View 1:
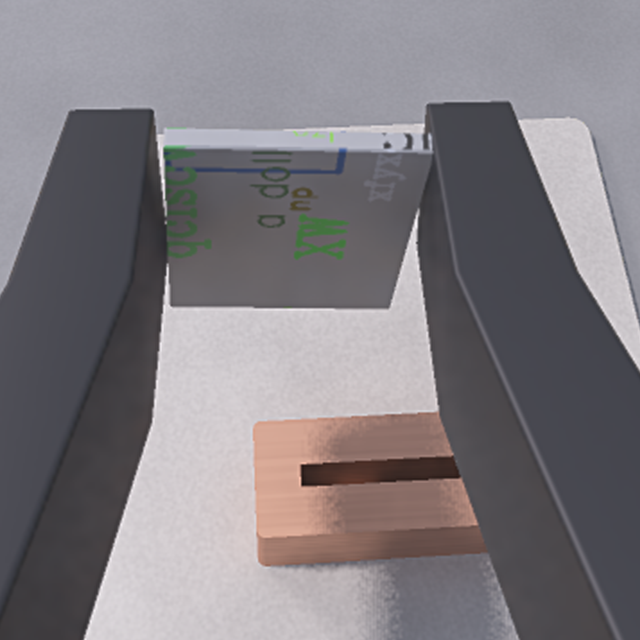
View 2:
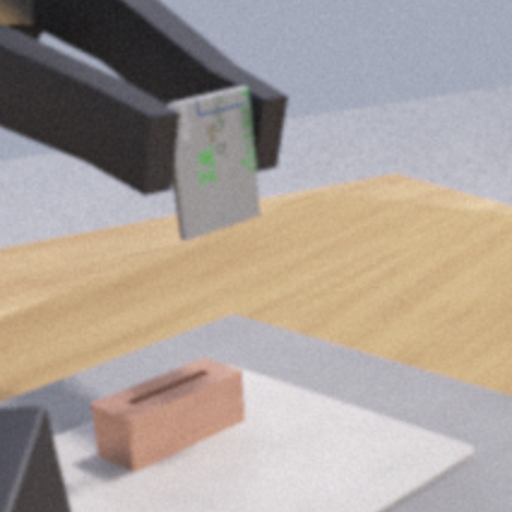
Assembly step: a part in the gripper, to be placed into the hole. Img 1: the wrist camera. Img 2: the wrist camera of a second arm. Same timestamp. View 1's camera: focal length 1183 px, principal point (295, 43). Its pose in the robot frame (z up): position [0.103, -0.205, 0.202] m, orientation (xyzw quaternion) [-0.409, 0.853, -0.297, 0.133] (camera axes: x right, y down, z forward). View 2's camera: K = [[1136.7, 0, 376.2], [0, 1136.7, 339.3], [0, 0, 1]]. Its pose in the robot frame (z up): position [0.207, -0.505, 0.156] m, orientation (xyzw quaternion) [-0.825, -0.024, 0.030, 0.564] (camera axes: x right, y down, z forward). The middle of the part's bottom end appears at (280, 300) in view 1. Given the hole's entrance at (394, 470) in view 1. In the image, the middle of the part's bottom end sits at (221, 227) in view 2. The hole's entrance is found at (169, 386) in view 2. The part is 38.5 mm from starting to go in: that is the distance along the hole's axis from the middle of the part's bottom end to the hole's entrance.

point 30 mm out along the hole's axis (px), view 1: (415, 382)
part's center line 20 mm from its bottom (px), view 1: (291, 207)
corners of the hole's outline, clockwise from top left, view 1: (299, 464), (485, 453), (488, 476), (301, 487)
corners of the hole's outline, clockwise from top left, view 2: (125, 401), (202, 369), (210, 372), (133, 405)
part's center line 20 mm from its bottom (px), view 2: (212, 146)
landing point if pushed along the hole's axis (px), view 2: (232, 374)
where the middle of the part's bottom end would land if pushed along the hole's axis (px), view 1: (278, 426)
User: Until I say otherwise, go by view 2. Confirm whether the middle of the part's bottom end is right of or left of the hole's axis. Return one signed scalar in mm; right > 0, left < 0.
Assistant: 16
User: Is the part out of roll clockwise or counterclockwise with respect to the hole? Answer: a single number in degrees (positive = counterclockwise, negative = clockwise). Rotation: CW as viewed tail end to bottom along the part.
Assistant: -2
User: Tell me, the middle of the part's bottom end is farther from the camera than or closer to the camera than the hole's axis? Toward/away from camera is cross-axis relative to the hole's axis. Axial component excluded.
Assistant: farther
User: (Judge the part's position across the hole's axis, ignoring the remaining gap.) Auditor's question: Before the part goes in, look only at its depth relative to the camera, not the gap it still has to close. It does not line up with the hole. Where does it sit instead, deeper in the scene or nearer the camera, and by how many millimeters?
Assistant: Deeper in the scene, 4 mm
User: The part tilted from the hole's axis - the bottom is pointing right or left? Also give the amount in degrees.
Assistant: 2° right
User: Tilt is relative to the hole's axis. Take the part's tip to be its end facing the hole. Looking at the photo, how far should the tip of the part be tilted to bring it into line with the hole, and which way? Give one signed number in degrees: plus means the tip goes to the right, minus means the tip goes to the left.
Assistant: -2°
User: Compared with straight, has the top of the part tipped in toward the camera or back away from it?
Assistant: It has tipped 2 degrees in toward the camera.
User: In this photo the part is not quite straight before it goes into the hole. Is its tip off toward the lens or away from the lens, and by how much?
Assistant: Away from the lens, 2°
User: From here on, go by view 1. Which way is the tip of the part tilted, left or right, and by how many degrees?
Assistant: Left, 3 degrees
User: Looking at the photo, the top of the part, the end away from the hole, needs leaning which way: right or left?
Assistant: left
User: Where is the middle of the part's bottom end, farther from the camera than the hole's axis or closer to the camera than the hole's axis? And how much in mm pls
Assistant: 4 mm farther
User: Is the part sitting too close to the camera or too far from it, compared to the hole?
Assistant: Too far
